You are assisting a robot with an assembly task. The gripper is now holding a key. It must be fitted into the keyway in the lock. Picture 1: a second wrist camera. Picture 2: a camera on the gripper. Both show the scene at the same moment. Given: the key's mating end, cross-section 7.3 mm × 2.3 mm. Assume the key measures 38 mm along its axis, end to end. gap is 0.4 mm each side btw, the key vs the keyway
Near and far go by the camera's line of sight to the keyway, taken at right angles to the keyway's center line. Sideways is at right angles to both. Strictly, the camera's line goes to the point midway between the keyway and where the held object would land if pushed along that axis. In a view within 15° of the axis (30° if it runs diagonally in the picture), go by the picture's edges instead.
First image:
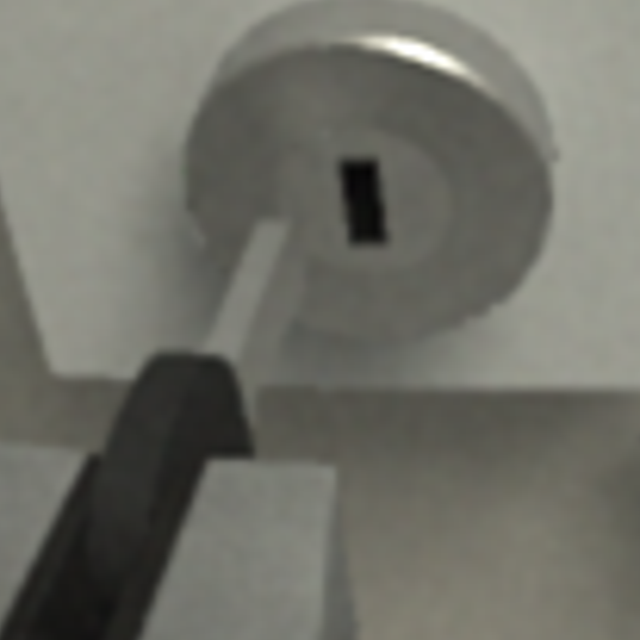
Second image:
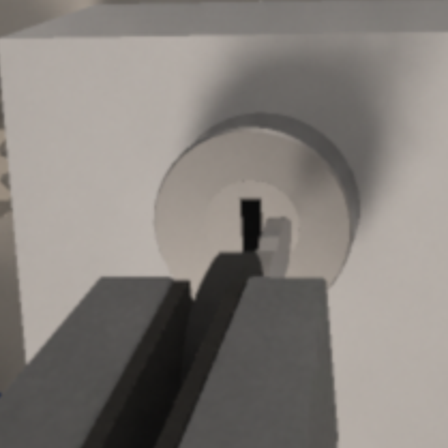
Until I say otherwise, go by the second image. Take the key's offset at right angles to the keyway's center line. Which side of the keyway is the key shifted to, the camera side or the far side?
The camera side, 3.5 mm.
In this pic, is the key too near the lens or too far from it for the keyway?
Too near
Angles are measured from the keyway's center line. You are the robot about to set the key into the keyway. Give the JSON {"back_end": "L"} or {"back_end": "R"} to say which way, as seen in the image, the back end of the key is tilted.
{"back_end": "R"}
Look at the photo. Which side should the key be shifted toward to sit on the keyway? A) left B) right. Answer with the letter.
A
